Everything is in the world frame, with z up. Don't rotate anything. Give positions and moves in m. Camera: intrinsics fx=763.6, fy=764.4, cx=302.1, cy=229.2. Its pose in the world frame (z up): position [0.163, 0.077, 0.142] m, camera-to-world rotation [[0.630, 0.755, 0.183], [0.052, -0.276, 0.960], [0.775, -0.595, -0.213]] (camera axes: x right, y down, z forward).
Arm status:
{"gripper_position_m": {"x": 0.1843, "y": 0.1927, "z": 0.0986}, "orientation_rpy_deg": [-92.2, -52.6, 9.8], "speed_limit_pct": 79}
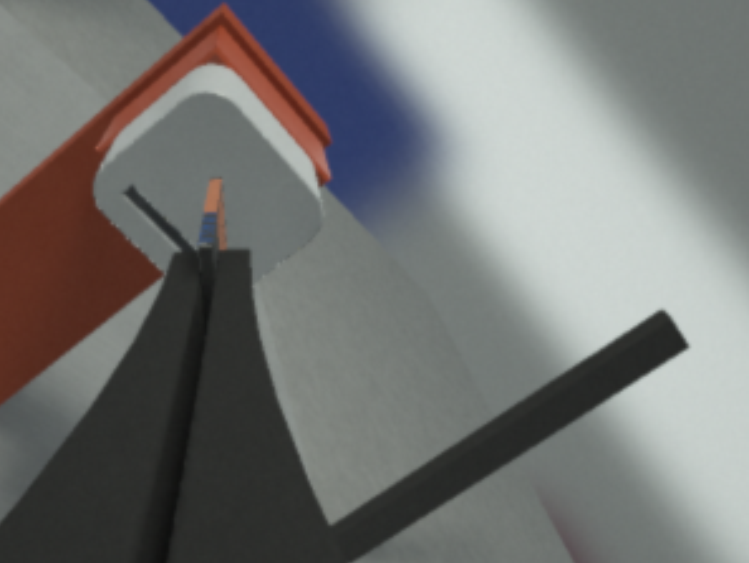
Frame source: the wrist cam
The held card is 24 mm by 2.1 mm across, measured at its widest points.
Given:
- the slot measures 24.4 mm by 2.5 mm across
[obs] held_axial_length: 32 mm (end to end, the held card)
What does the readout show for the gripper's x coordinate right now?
0.1843

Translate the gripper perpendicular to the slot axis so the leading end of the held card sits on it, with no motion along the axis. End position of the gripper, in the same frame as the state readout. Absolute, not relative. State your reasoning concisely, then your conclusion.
Now at {"x": 0.1843, "y": 0.1927, "z": 0.0986}
Move by {"x": -0.0029, "y": -0.0005, "z": -0.0124}
x: 0.1843 - 0.0029 = 0.1814
y: 0.1927 - 0.0005 = 0.1922
z: 0.0986 - 0.0124 = 0.0862
Answer: {"x": 0.1814, "y": 0.1922, "z": 0.0862}
